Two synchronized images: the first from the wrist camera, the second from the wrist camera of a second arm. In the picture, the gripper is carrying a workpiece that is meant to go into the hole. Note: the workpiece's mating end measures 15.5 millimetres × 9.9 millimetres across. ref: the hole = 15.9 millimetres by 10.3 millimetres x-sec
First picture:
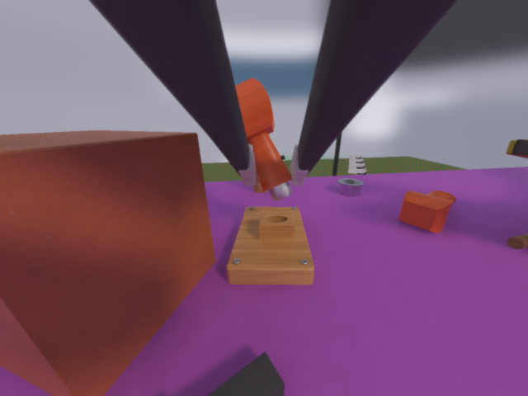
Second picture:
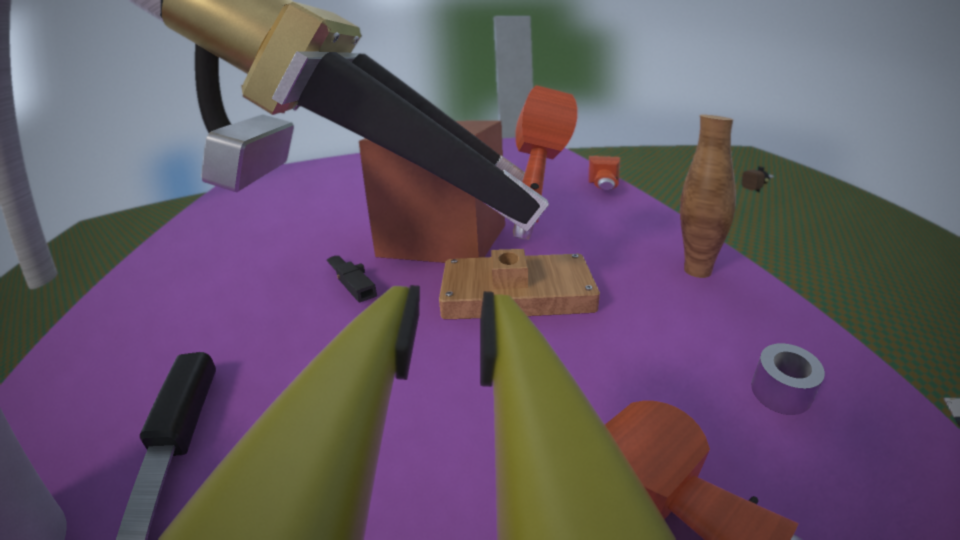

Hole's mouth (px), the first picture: (276, 218)
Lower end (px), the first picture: (283, 197)
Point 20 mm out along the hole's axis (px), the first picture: (276, 192)
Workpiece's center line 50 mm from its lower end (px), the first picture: (255, 131)
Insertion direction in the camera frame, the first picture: [0.00, 0.92, 0.38]
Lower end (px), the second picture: (521, 238)
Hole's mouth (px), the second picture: (508, 258)
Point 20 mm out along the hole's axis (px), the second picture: (507, 223)
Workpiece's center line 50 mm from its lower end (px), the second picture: (540, 145)
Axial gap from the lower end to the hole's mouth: 13.3 mm
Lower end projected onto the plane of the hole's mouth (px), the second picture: (521, 261)
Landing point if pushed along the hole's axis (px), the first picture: (283, 214)
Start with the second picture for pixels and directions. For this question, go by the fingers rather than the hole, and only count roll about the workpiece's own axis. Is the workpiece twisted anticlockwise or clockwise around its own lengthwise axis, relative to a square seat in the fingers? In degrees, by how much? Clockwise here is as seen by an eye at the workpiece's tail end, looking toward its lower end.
Clockwise, 3°
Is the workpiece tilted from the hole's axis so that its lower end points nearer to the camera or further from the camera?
Nearer
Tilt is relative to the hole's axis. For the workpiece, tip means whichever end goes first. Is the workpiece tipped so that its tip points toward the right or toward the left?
Its tip points toward the left.
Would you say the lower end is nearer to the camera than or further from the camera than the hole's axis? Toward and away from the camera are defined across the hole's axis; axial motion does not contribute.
Nearer
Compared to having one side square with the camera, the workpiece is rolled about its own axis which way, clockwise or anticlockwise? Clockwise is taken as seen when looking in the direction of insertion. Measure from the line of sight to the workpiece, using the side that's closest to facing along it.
Anticlockwise
